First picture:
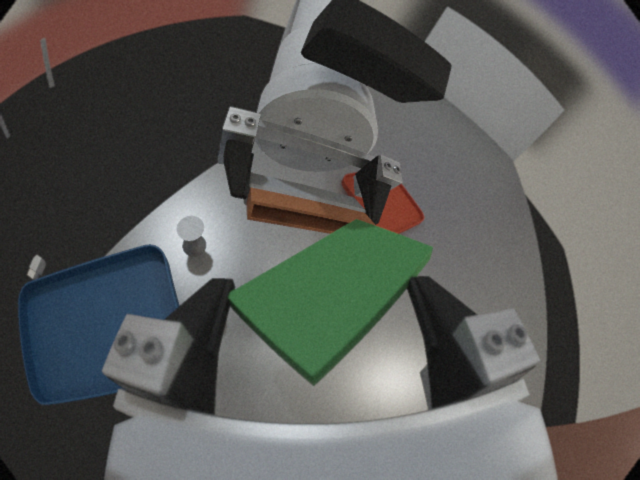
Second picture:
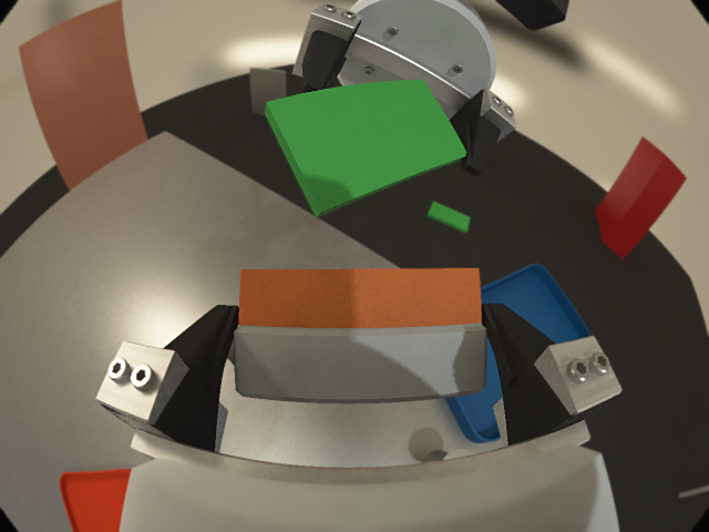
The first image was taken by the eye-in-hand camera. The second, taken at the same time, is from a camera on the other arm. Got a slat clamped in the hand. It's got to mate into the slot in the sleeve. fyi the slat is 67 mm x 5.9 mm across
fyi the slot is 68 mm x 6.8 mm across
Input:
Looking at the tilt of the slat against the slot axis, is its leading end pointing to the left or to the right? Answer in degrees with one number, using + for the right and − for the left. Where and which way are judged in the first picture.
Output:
-31
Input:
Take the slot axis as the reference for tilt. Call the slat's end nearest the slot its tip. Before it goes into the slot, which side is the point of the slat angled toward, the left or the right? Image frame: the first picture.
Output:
It's angled toward the left.
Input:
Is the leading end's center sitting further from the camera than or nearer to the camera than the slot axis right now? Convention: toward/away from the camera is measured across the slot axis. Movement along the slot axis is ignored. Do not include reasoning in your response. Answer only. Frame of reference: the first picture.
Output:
Nearer
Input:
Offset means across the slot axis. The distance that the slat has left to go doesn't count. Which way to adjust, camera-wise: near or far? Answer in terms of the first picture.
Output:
Far.
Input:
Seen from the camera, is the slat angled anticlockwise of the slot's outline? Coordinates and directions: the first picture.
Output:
Yes
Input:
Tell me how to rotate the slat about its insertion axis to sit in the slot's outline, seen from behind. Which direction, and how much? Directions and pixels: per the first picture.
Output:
Clockwise, 21 degrees
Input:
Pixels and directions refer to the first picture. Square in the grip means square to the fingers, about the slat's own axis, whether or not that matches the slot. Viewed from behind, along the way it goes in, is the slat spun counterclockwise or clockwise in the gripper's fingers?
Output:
counterclockwise
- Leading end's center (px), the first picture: (303, 255)
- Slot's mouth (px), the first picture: (318, 222)
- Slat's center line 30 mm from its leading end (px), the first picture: (369, 290)
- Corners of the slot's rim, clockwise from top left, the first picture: (253, 204), (373, 228), (368, 238), (250, 217)
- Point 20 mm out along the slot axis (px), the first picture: (330, 245)
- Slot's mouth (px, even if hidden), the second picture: (361, 271)
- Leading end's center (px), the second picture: (407, 178)
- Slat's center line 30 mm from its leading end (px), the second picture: (365, 105)
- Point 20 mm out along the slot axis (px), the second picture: (360, 208)
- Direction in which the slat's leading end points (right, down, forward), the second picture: [0.45, 0.89, 0.10]
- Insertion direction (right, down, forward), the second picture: [0.01, 0.98, -0.18]
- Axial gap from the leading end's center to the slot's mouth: 31 mm
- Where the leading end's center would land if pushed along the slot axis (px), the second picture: (413, 271)
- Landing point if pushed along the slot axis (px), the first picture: (289, 216)
